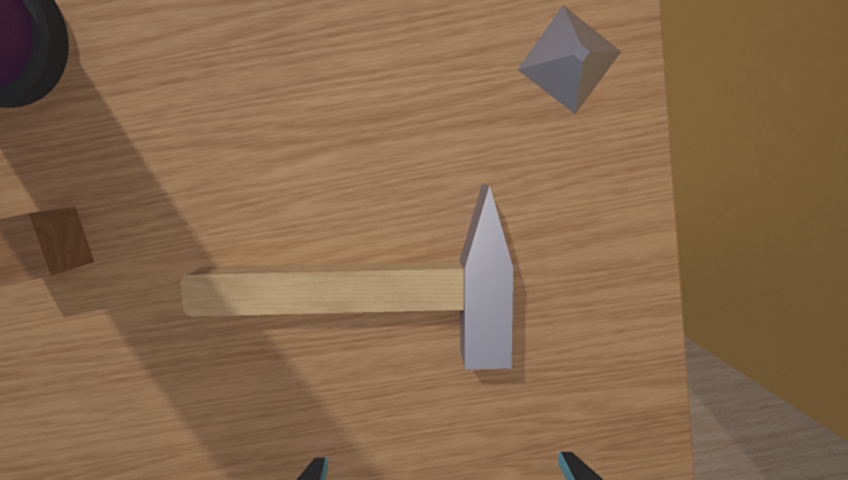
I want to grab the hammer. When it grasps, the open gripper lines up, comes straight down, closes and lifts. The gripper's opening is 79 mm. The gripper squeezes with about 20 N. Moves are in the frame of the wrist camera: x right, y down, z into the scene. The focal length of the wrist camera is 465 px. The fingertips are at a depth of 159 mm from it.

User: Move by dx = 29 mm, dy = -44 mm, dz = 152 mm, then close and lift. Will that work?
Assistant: Yes

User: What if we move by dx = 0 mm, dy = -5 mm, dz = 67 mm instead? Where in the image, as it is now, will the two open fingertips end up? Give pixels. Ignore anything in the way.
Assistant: (356, 386) and (518, 383)

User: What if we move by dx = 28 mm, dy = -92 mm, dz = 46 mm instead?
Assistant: (412, 203) and (590, 201)

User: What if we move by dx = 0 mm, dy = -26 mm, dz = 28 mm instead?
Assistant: (342, 365) and (538, 361)
